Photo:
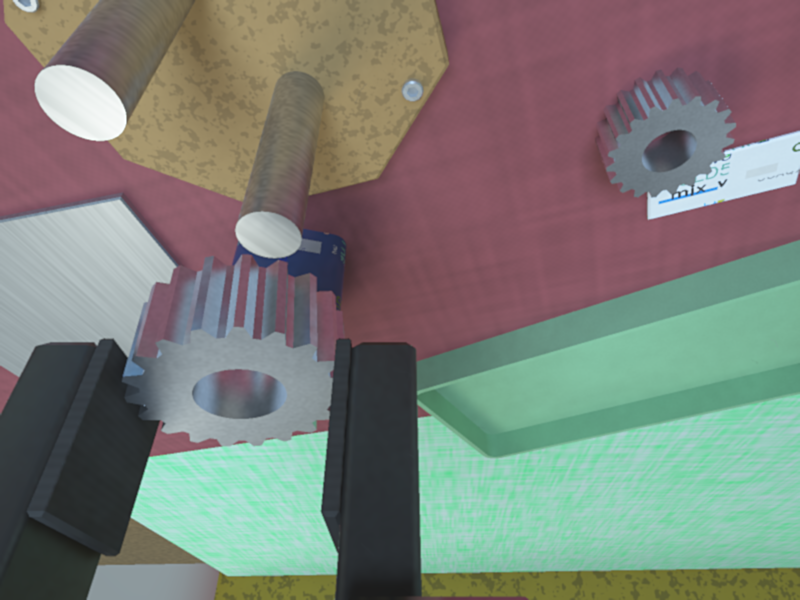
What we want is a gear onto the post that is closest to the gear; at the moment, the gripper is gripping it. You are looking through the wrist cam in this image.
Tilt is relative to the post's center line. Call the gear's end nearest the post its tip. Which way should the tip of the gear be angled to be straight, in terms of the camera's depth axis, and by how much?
Toward the camera, 6°
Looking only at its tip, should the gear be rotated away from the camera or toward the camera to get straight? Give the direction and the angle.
Toward the camera, 6°
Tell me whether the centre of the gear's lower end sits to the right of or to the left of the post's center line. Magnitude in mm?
0.3 mm left
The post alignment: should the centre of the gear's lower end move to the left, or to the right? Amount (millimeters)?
0.3 mm right
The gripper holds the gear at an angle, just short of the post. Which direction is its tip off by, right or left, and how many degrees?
Left, 5 degrees
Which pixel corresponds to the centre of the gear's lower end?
(247, 325)
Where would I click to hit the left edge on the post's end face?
(235, 228)
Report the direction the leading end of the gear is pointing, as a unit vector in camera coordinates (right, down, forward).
[-0.12, -0.73, 0.67]
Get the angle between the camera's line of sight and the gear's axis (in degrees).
50
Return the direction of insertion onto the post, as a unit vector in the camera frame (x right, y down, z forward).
[0.00, -0.79, 0.62]
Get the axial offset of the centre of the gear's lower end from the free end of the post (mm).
21.7
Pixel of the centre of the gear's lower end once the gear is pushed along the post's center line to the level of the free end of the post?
(267, 232)
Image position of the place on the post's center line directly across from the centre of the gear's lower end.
(248, 328)
